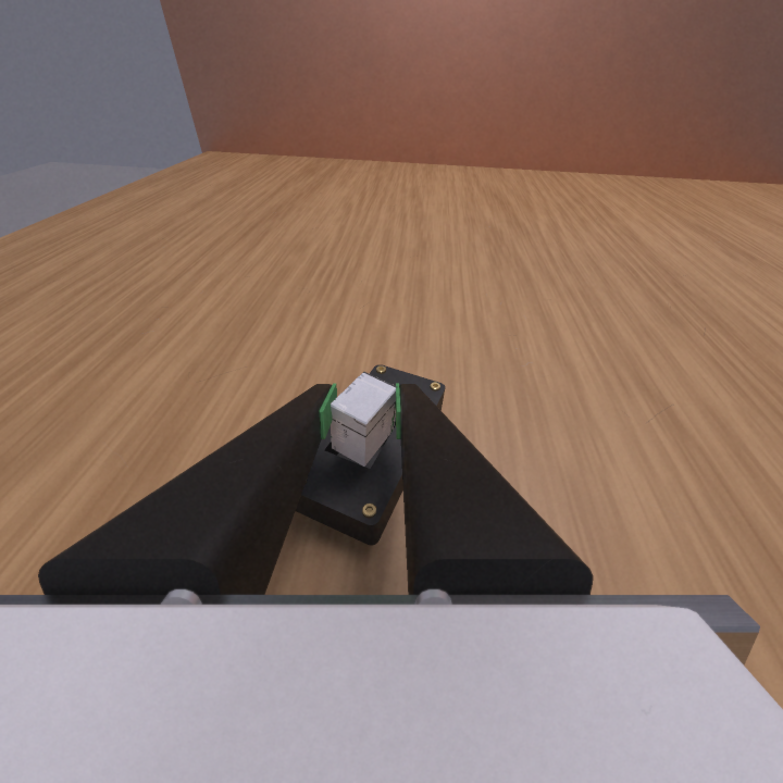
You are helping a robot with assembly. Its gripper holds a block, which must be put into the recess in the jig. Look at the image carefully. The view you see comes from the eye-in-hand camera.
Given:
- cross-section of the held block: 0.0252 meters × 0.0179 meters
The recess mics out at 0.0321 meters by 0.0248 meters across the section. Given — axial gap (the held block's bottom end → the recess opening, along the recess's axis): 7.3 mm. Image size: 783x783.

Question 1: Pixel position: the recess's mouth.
[362, 435]

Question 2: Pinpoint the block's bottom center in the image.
[363, 439]

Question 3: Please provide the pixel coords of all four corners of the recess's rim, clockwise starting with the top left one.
[355, 407], [397, 422], [370, 468], [324, 450]

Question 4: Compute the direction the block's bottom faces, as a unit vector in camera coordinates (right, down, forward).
[-0.08, 0.71, 0.70]

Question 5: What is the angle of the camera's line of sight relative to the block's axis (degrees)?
37.7

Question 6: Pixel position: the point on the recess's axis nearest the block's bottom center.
[361, 426]

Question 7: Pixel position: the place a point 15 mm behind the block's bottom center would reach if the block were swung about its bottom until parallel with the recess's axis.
[362, 418]

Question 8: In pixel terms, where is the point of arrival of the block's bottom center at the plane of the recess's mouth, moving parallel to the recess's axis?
[363, 449]

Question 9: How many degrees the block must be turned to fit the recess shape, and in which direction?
6.8° counterclockwise

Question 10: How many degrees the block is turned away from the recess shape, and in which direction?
6.8° clockwise

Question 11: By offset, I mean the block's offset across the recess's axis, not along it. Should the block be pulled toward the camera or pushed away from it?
pushed

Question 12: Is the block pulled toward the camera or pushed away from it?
pulled

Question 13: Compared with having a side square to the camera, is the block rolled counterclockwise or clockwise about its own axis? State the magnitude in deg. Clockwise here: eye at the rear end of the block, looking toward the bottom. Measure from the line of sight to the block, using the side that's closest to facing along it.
32.3° clockwise

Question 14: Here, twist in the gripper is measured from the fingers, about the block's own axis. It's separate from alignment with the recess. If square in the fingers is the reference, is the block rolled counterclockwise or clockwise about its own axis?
clockwise

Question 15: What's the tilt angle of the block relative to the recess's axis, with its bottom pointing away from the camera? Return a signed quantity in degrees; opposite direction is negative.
1.6

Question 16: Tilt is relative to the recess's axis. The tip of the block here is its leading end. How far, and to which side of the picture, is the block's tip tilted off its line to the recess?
2.4° to the left

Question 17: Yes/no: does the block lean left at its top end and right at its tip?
no
